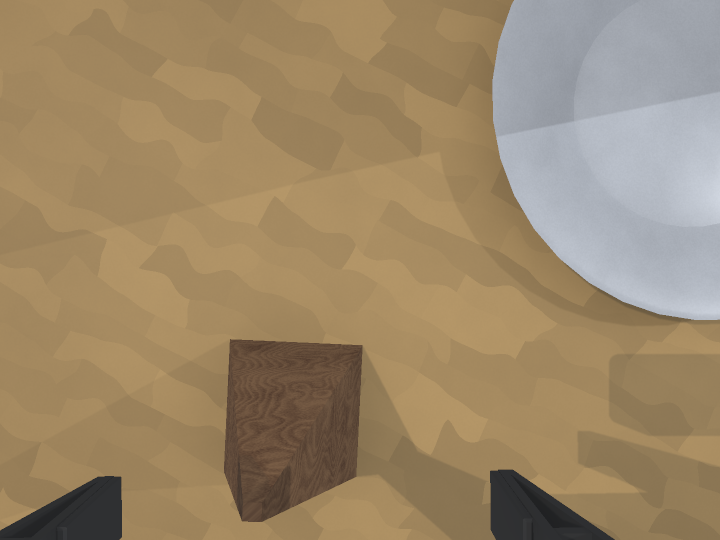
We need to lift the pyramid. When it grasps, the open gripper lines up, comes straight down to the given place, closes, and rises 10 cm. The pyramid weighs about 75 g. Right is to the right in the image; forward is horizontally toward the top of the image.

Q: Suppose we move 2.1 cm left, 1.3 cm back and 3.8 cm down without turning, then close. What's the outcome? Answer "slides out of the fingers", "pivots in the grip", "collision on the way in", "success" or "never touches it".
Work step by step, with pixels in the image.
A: Open fingertips: [108, 488] and [385, 484]
Their height above the table: 7.8 cm
Way in: clear.
The fingers overlap it by 1.9 cm from their tips.
Width at the pads: 1.6 cm
Once gripped, the pads press on it about 15° from head-on.
Weight: about 75 g
Center of mass: [285, 426], 0.1 cm horizontally from the middle of where it's gripped
The pads can hold that.
Answer: success

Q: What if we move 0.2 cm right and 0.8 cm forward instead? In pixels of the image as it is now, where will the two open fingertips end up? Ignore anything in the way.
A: [129, 469] and [496, 463]

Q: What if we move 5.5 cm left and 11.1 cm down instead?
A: [109, 387] and [297, 385]
